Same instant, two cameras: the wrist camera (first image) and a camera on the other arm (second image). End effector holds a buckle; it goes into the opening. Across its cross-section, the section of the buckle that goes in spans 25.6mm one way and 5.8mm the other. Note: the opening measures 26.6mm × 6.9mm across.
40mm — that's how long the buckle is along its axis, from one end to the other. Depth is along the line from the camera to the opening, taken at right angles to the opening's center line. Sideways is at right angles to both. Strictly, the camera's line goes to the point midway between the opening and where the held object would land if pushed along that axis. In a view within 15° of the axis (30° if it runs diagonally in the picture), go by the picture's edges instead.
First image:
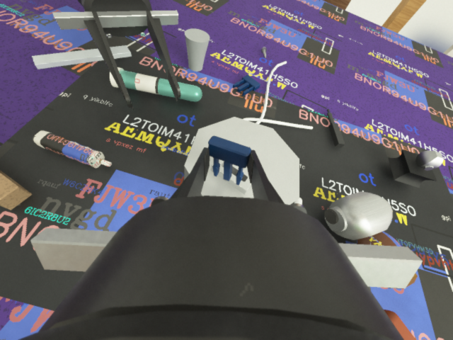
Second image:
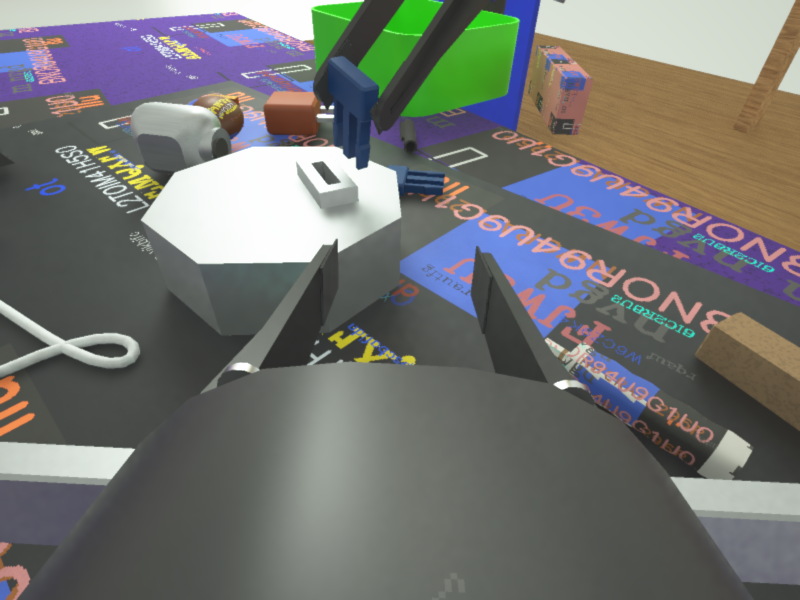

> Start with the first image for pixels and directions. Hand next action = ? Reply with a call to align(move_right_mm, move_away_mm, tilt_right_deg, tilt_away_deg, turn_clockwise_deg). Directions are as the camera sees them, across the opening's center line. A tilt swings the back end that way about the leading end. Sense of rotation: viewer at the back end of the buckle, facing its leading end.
align(3.1, 12.8, 11, -2, 10)
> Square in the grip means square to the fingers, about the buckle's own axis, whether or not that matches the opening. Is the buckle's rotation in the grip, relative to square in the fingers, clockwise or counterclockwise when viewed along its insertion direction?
Clockwise
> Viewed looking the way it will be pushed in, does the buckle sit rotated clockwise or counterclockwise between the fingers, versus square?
clockwise
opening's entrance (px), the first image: (234, 171)
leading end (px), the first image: (227, 177)
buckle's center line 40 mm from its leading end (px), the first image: (229, 144)
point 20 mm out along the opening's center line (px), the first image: (240, 159)
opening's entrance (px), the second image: (325, 172)
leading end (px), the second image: (350, 155)
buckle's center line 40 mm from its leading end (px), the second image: (353, 71)
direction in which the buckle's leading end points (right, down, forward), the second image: [-0.11, 0.63, 0.77]
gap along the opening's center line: 6.2 mm
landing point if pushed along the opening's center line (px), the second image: (351, 168)
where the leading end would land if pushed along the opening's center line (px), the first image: (226, 181)
